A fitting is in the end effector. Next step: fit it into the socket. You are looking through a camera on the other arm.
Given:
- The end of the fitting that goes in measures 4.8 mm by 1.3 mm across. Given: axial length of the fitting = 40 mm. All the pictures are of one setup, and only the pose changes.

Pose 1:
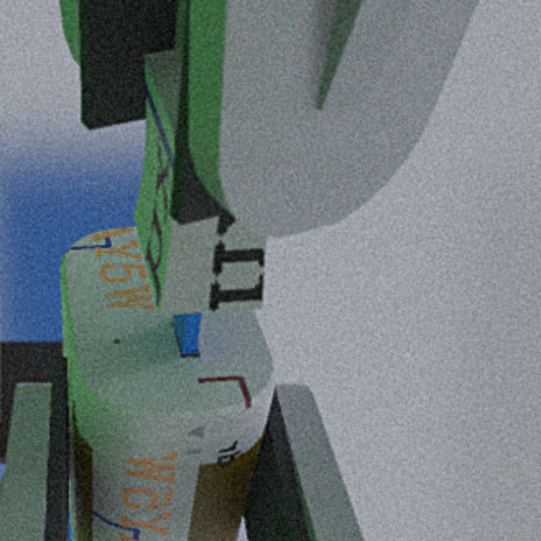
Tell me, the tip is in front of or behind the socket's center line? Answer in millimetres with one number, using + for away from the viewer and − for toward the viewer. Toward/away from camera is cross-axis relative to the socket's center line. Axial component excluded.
0.0
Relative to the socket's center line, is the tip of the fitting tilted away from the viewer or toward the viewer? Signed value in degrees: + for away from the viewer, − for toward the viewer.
0.2
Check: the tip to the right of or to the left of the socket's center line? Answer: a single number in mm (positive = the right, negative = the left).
-0.2
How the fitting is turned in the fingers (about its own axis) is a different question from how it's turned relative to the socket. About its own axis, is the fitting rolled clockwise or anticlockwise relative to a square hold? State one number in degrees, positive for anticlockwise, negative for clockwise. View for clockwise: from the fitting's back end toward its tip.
-17.6

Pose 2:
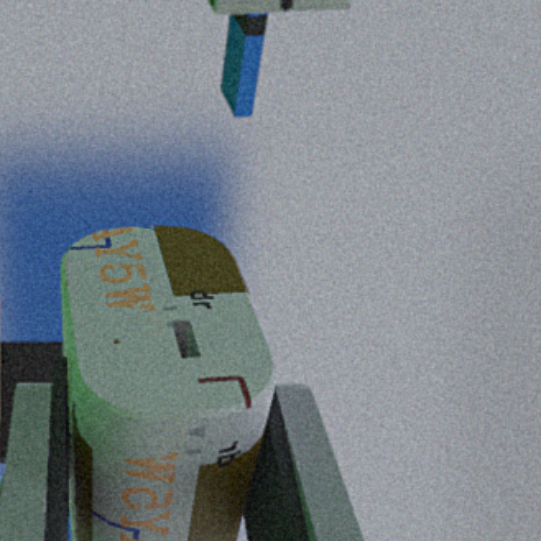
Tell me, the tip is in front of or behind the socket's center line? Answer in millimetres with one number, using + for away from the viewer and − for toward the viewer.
2.8
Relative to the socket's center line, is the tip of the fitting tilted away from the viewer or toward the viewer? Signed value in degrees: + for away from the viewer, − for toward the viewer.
0.0
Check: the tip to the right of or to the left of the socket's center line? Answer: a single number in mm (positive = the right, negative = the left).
1.5

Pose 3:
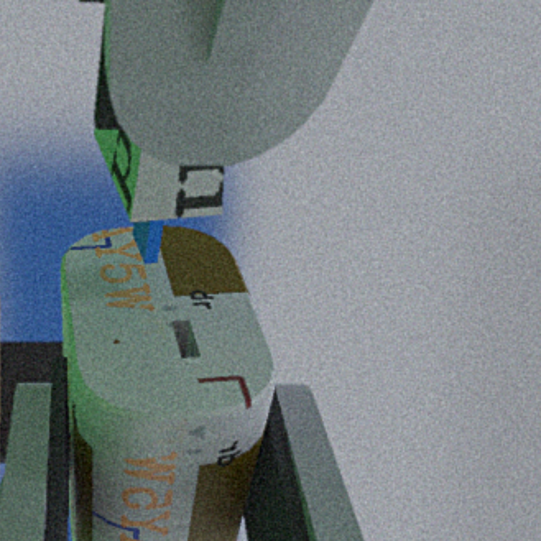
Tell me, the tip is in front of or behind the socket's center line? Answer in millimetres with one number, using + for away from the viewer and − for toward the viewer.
10.2
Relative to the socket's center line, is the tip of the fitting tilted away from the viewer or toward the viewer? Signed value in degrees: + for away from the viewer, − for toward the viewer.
3.2
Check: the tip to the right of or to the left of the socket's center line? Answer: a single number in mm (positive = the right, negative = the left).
-4.6
